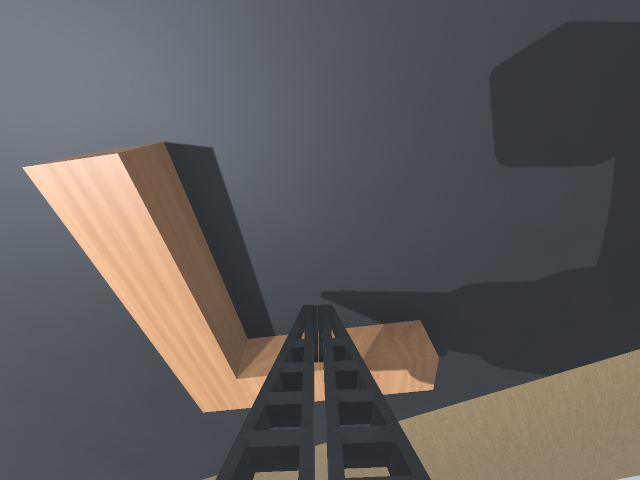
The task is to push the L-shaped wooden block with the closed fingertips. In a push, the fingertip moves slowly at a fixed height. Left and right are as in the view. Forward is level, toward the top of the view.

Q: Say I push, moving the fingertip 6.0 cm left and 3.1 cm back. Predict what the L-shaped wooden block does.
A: It slides along with almost no turn.
